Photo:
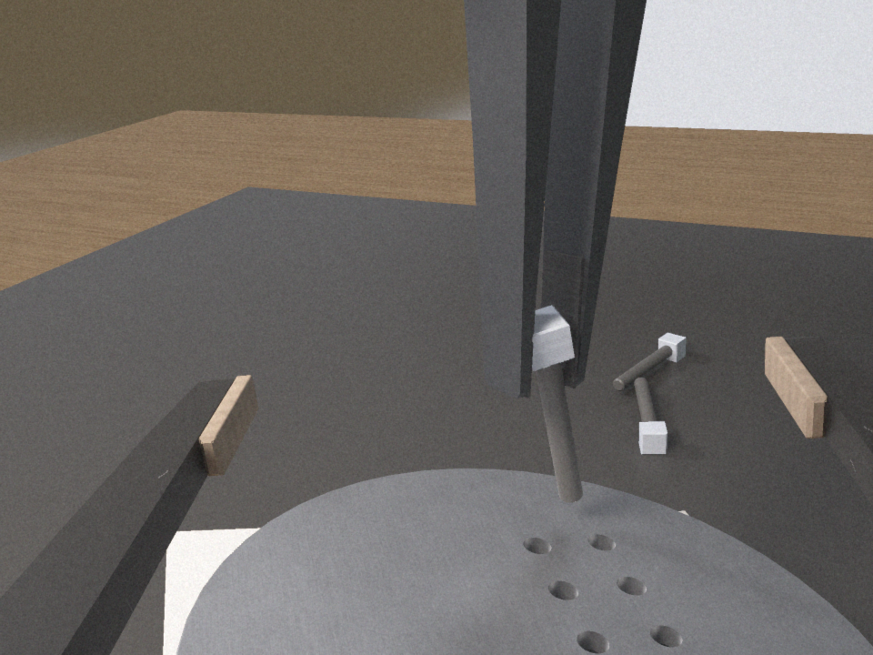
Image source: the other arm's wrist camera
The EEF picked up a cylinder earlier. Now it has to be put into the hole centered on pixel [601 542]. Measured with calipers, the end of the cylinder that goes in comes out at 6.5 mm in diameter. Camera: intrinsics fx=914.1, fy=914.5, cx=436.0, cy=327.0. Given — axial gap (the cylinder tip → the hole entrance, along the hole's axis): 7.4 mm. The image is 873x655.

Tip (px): (571, 496)
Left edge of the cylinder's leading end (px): (562, 495)
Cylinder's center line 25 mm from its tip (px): (558, 424)
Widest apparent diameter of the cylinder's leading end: 19 px
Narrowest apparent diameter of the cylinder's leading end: 13 px
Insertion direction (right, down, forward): [-0.12, 0.93, 0.36]
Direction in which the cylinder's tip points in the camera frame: [0.21, 0.84, 0.51]
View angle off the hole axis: 57.8 degrees
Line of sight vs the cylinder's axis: 47.5 degrees
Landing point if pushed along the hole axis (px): (566, 519)
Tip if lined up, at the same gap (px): (606, 518)
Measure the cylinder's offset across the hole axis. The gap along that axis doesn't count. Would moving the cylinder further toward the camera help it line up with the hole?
Yes
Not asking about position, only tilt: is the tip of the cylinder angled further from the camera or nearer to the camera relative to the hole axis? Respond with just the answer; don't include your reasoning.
Further
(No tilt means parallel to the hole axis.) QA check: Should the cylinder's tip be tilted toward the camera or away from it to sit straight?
The tip should be tilted 15.0° toward the camera.
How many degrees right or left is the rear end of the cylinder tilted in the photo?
15.3° left.
